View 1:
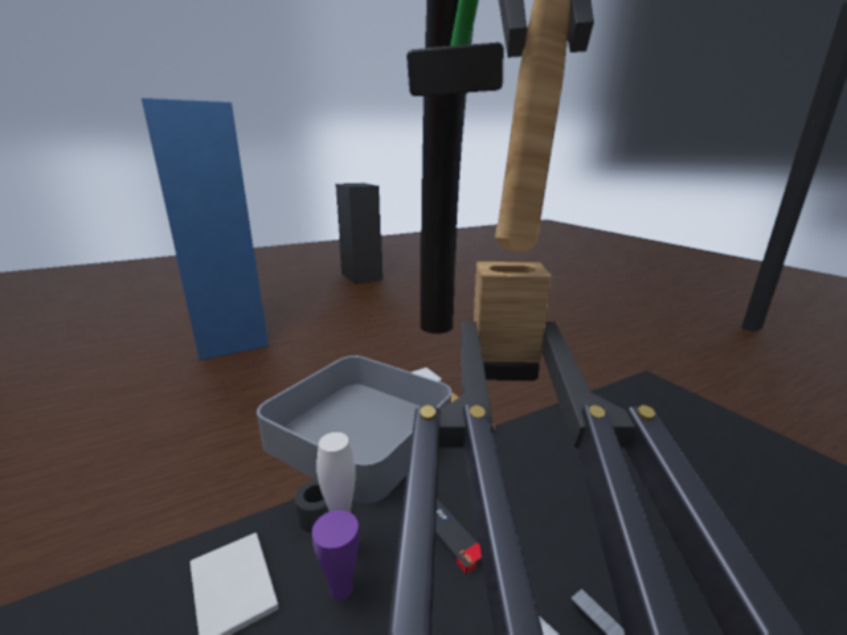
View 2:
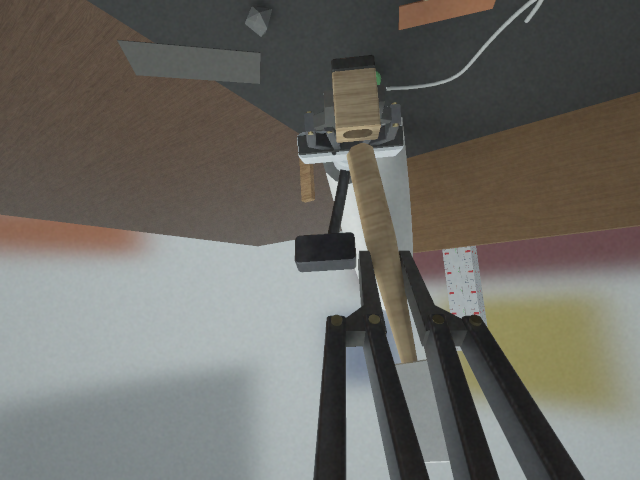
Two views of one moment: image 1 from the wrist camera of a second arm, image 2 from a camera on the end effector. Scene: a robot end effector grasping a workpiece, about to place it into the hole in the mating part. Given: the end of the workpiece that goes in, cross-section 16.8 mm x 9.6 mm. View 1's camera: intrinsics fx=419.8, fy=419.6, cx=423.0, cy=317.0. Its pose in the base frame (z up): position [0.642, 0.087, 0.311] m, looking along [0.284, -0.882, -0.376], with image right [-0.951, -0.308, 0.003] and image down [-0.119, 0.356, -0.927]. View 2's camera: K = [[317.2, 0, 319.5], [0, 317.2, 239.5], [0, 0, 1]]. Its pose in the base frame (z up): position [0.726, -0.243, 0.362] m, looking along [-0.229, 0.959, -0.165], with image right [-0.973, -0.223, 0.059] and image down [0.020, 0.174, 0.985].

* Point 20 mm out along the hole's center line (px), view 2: [360, 165]
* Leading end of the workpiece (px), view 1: [514, 250]
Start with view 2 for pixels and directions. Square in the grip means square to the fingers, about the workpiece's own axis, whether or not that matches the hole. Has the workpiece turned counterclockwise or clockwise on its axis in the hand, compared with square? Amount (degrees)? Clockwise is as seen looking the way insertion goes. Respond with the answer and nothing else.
Counterclockwise, 24°
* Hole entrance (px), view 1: [512, 268]
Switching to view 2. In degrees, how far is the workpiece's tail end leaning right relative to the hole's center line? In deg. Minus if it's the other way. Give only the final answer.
7
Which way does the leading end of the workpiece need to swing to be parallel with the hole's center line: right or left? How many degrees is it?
Right, 7°
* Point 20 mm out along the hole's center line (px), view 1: [517, 216]
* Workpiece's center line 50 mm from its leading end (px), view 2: [375, 220]
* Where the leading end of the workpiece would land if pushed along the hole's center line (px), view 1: [513, 270]
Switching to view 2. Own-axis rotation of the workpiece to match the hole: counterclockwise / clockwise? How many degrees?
Clockwise, 19°
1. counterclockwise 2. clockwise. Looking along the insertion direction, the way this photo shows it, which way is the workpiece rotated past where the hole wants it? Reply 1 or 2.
1
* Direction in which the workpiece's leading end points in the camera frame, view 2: [-0.15, -0.92, 0.37]
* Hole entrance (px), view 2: [357, 133]
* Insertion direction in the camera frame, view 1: [0.00, 0.92, 0.39]
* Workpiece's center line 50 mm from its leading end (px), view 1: [536, 109]
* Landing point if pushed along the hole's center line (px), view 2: [357, 135]
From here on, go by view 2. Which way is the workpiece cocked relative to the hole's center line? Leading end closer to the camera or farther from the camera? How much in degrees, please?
Farther, 12°
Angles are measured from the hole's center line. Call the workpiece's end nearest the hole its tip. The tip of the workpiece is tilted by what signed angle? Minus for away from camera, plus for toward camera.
-12°
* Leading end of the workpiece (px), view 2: [358, 147]
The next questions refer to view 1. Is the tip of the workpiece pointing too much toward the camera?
Yes
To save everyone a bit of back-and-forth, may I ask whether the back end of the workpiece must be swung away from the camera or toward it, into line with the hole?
Toward
